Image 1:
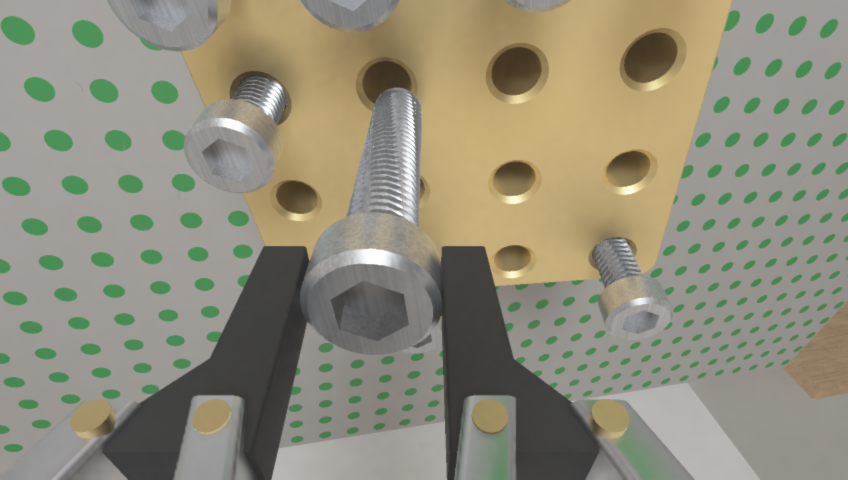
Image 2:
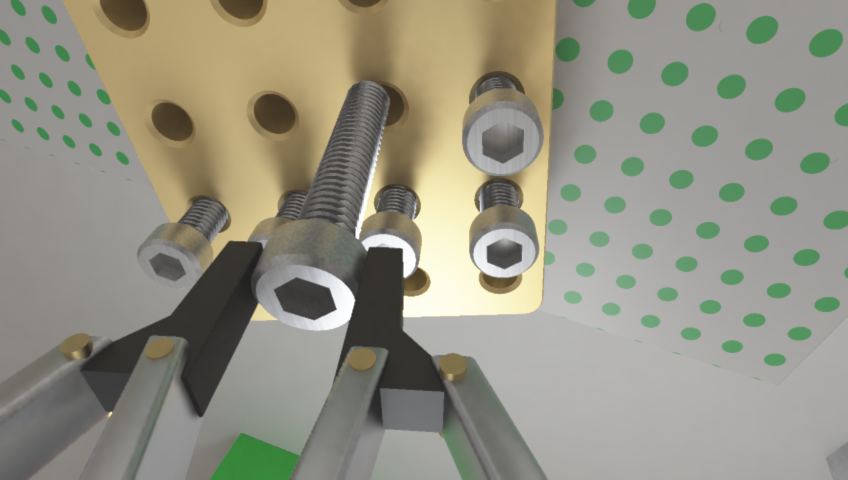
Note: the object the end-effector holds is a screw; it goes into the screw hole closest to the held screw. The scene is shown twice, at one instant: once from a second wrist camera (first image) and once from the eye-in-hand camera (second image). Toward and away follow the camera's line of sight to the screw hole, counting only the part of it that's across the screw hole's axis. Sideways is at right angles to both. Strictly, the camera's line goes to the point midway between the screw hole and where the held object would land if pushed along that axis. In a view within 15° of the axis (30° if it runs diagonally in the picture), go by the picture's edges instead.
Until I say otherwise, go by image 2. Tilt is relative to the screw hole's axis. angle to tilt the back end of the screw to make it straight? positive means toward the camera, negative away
+6°

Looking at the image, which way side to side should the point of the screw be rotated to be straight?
Right

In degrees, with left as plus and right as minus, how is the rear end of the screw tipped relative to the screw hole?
-3°

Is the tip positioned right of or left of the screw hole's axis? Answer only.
Left

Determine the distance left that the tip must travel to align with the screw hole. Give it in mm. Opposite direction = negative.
-5.5

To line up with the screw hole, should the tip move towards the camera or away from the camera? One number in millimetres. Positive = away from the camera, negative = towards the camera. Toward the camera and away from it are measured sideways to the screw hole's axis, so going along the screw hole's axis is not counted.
3.0
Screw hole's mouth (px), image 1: (386, 87)
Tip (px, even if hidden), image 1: (397, 110)
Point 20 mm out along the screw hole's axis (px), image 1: (382, 117)
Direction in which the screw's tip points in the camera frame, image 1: [0.01, -0.58, 0.81]
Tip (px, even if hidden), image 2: (368, 100)
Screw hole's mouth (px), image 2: (381, 108)
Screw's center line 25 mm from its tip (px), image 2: (357, 136)
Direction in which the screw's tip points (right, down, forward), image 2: [0.06, -0.67, 0.74]
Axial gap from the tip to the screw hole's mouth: 6.0 mm
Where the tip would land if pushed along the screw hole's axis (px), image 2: (371, 94)
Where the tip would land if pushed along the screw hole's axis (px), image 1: (398, 101)

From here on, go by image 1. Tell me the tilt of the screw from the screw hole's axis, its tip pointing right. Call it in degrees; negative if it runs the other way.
1
